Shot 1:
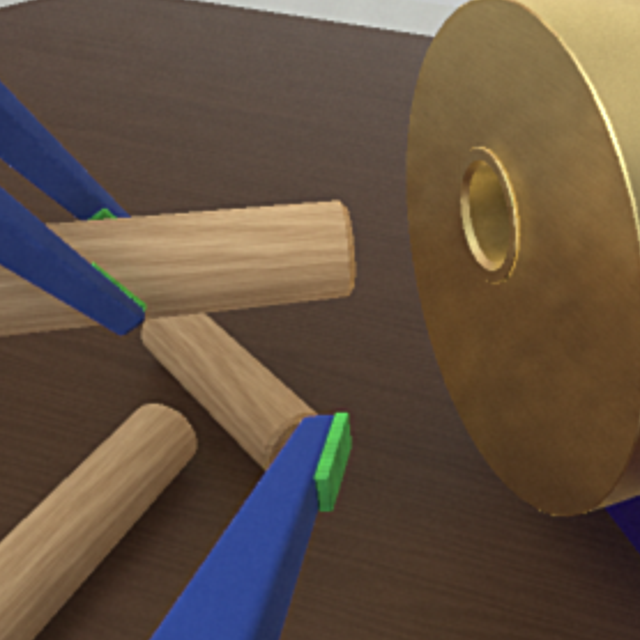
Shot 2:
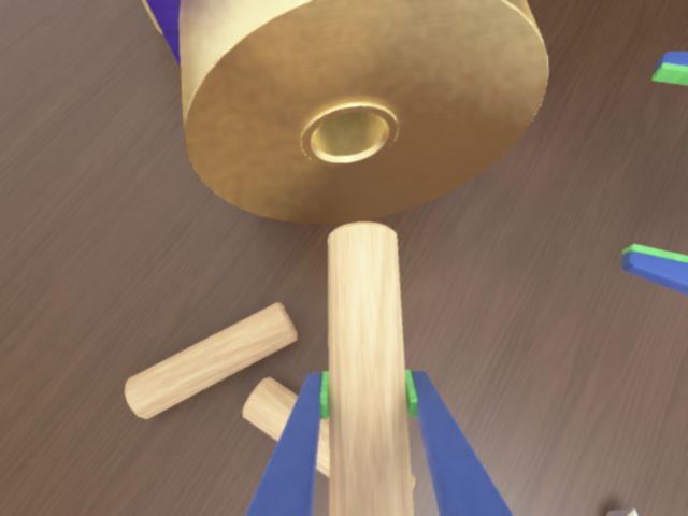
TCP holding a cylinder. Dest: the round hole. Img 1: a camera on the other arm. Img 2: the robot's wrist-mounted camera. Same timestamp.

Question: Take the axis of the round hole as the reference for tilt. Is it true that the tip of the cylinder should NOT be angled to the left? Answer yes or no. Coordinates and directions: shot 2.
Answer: no
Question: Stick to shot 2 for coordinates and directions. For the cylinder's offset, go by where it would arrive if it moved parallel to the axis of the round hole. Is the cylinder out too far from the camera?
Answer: Yes
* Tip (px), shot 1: [348, 247]
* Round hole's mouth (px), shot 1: [483, 215]
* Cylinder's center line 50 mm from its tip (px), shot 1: [170, 265]
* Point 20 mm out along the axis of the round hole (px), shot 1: [425, 224]
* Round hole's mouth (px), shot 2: [350, 139]
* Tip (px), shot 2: [362, 233]
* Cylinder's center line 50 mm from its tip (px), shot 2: [366, 354]
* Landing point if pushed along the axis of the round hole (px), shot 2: [345, 147]
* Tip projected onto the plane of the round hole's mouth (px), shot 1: [479, 227]
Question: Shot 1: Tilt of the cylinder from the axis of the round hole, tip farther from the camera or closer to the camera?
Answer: Closer
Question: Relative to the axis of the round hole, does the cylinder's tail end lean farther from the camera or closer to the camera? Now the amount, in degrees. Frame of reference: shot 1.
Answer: Farther, 8°
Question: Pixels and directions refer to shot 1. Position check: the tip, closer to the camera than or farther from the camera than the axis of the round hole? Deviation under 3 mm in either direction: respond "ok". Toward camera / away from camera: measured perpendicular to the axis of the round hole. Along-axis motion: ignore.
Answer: Farther
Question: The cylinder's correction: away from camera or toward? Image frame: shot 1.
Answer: Toward the camera.
